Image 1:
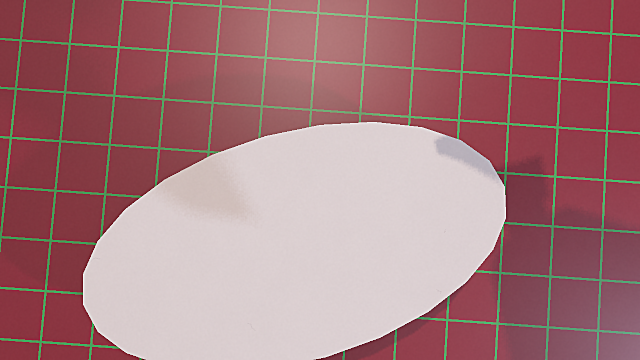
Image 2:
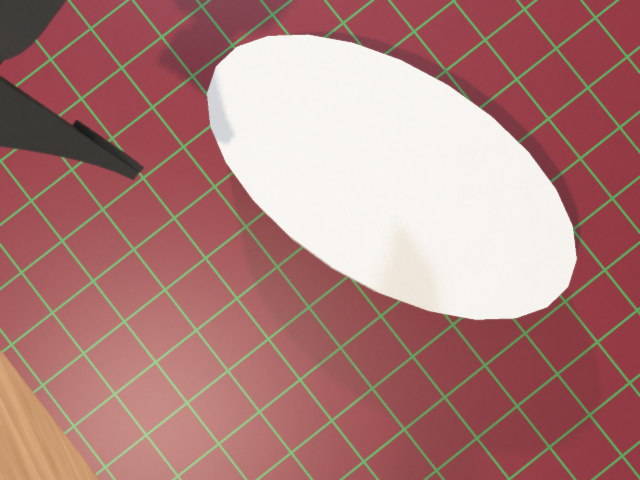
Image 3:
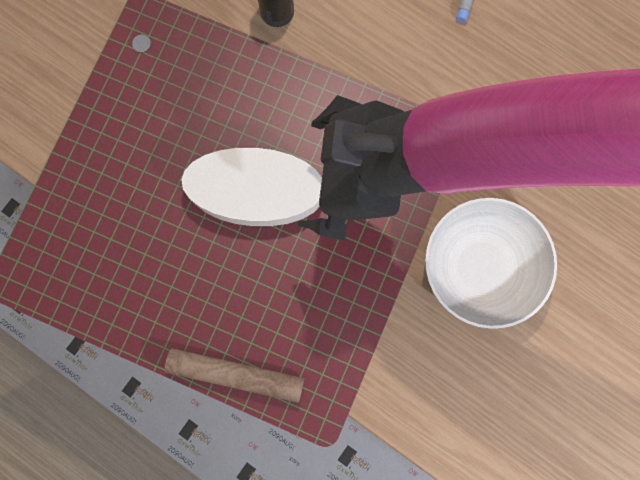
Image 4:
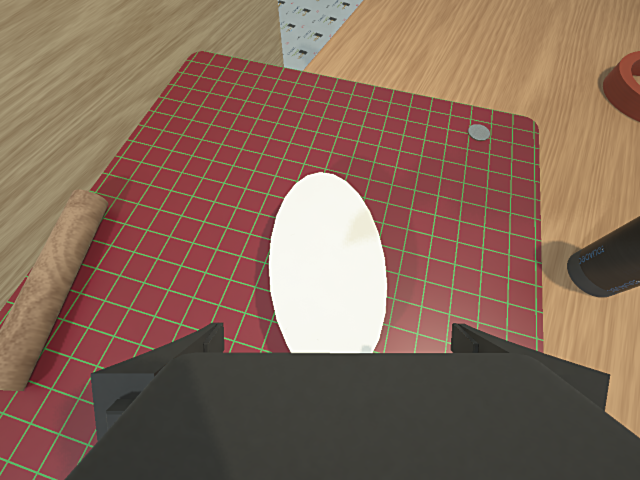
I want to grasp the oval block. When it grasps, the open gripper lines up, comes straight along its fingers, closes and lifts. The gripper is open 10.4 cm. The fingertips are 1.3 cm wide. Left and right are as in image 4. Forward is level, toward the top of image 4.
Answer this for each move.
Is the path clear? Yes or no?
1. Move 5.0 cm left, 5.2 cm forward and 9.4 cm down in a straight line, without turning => No
